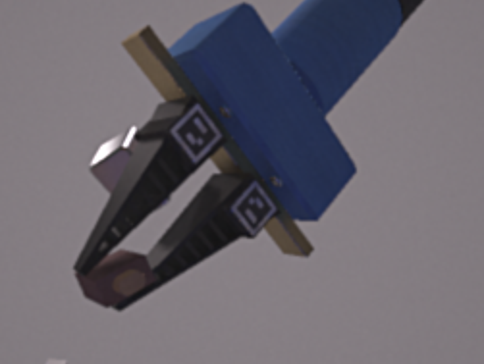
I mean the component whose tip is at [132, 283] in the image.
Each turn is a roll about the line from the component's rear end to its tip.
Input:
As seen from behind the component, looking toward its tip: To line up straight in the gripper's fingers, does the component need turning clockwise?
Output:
Yes
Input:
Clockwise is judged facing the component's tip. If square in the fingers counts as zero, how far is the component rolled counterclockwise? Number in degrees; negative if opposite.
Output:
-19
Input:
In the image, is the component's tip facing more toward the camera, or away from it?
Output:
Toward
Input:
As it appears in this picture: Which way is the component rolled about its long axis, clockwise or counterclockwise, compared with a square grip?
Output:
Clockwise
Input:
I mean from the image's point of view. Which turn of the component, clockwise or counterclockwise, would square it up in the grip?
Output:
Counterclockwise
